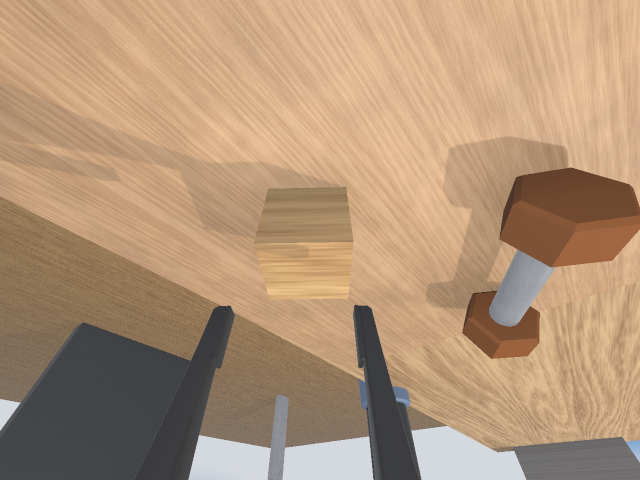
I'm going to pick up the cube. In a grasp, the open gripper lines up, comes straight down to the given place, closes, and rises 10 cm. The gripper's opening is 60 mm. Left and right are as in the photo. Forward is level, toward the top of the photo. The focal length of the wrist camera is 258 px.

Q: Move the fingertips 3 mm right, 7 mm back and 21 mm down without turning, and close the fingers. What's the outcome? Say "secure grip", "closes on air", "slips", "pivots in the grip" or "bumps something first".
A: closes on air
